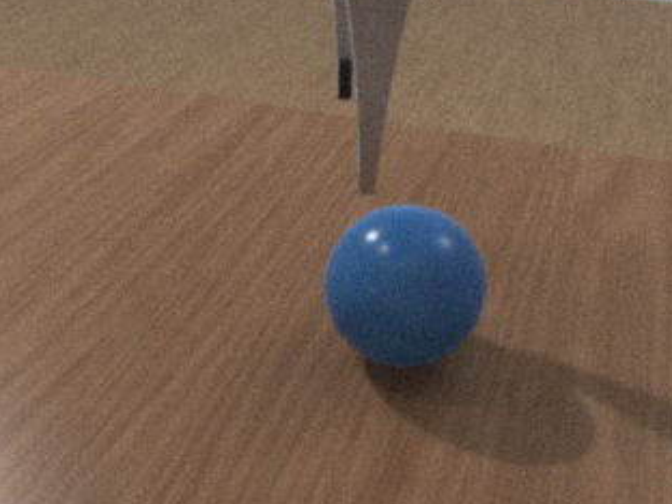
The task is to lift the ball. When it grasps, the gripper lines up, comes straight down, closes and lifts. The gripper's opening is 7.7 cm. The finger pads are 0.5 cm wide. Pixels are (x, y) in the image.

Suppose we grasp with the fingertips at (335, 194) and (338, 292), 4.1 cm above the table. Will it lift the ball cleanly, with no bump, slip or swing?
No
